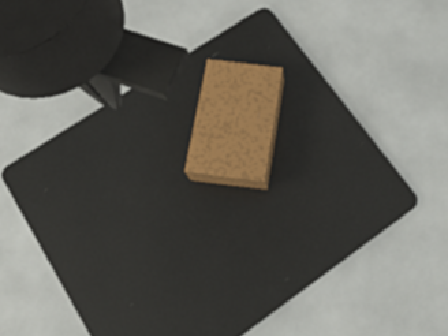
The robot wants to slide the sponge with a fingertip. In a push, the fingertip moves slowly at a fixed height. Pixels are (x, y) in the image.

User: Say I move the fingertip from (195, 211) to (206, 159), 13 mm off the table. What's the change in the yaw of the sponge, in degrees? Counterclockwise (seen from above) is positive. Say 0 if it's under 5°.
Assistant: -9

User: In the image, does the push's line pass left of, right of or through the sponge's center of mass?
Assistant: Left of it

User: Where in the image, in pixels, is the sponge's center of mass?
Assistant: (236, 123)

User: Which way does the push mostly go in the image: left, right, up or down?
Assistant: up
